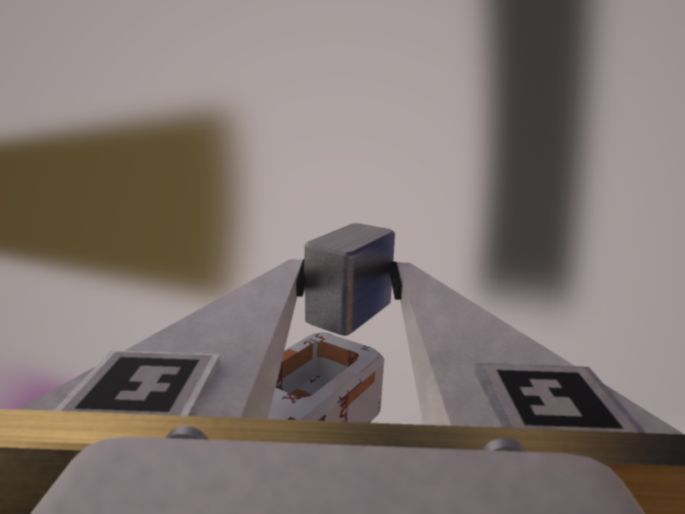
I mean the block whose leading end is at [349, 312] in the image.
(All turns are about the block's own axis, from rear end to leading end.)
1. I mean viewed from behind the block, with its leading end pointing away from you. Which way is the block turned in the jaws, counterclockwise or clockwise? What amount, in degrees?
clockwise, 31°
